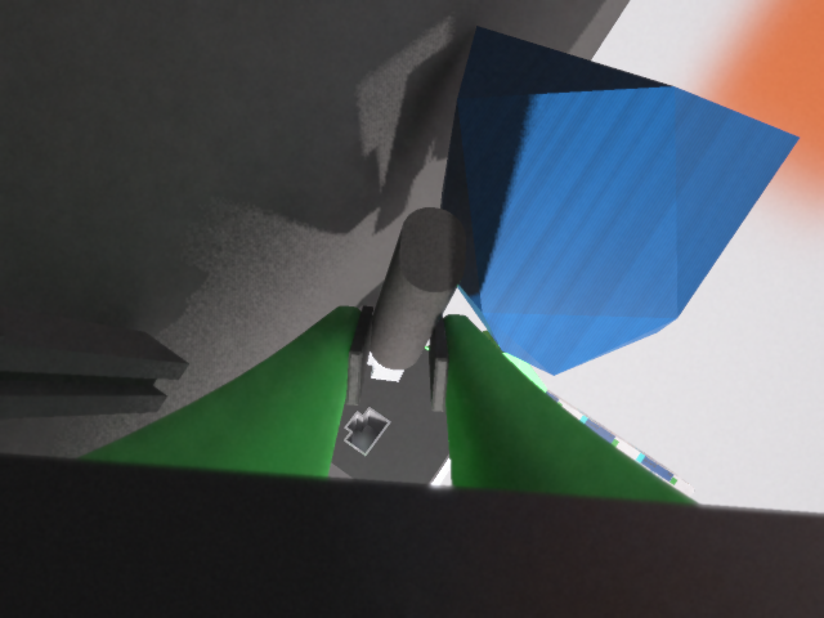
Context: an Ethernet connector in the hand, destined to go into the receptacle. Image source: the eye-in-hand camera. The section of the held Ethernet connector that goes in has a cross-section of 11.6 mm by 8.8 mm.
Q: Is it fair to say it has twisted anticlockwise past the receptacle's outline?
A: Yes
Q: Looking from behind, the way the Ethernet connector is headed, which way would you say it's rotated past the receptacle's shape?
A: Counterclockwise.
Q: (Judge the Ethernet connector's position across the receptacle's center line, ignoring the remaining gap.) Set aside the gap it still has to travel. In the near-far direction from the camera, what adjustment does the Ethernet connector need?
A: Move it nearer the camera.
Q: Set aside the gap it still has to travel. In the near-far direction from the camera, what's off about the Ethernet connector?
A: It's too far from the camera.
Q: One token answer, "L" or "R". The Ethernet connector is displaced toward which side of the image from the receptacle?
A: R
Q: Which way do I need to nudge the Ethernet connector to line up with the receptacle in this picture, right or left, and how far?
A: Left, 1.6 mm
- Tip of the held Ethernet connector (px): (386, 357)
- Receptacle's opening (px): (367, 431)
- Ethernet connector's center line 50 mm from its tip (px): (426, 265)
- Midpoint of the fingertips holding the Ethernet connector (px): (401, 330)
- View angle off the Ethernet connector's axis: 21.8°
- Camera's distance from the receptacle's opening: 23.0 cm
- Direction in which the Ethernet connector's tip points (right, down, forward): [-0.18, 0.40, 0.90]
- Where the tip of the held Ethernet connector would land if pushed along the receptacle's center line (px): (374, 422)
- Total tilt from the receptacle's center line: 4.9°
